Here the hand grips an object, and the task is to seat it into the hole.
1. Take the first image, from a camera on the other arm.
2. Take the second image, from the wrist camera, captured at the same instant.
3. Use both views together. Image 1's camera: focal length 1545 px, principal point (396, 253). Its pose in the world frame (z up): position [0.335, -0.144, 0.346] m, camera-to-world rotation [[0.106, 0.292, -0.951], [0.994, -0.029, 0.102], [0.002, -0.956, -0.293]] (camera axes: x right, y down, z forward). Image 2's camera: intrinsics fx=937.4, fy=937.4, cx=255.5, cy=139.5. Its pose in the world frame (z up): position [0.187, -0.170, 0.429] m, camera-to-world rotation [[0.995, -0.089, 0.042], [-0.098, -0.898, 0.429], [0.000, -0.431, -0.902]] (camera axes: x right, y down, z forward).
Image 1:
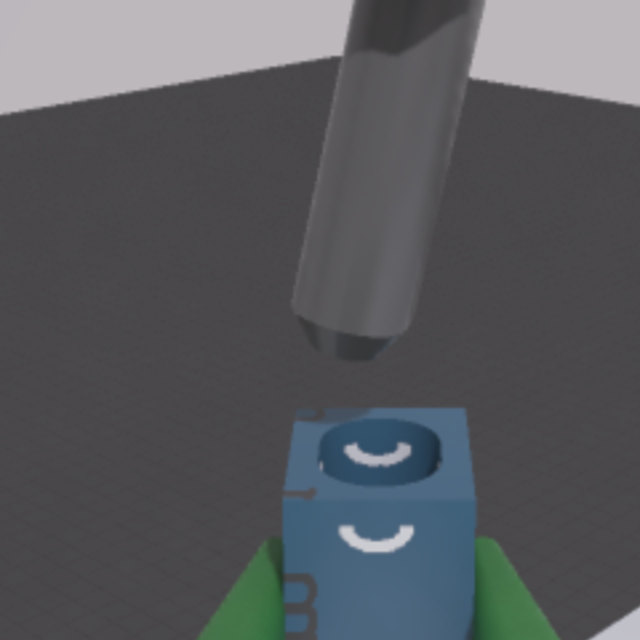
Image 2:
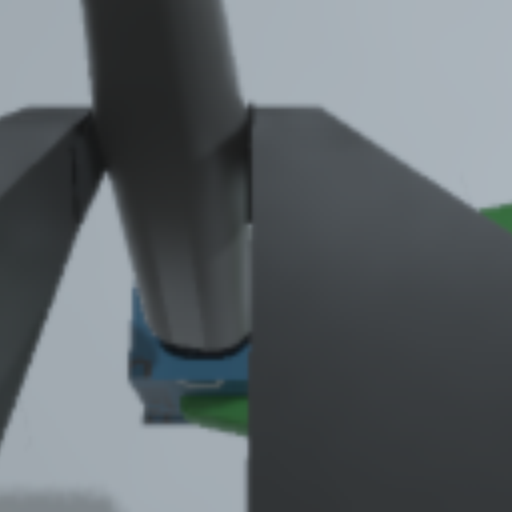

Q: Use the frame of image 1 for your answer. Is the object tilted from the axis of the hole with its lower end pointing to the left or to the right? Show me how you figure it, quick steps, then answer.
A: Lower end at (346, 344)
30 mm back along its center line: (406, 67)
If it were straight, that would be at (344, 62)
The difference has a component of 61.7 px to the right
At about 9.98 px/mm, that's 61.7 / 9.98 = 6.2 mm
Its top leans asin(6.2 / 30) = 12° that way, so its lower end points to the left
So: left
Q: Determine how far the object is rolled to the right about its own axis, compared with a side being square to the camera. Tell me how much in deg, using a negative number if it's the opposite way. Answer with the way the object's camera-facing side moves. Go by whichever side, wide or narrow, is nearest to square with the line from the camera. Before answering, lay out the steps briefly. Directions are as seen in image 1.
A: Across its lower end, its midline runs from (313, 335) to (379, 353)
Square to the camera, that would run from (312, 337) to (380, 351)
So it's rolled about 9° to the left
So: -9
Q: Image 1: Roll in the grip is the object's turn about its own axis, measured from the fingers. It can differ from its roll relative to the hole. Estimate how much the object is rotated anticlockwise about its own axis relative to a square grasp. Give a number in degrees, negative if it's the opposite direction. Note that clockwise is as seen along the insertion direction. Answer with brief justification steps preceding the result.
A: Across its lower end, its midline runs from (313, 335) to (379, 353)
Square in the fingers, that would run from (312, 337) to (380, 351)
So it's rolled about 11° clockwise
So: -11
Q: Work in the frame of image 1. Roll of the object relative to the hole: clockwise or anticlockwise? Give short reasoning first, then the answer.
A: Across its lower end, its midline runs from (313, 335) to (379, 353)
Matched to the hole, that would run from (312, 337) to (380, 351)
So it's rolled about 11° clockwise
So: clockwise
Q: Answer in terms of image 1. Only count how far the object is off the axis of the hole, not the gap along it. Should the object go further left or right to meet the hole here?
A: right
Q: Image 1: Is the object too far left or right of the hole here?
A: left
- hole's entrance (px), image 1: (380, 450)
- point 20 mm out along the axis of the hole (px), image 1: (380, 274)
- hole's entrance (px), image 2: (203, 319)
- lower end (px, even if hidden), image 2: (201, 321)
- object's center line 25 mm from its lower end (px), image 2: (187, 235)
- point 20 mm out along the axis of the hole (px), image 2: (196, 284)
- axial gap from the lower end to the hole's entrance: 12.4 mm
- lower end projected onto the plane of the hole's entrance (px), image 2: (205, 341)
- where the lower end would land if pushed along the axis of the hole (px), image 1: (347, 452)
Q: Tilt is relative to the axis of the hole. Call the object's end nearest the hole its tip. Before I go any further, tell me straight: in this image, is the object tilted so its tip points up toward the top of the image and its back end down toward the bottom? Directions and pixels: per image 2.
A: No
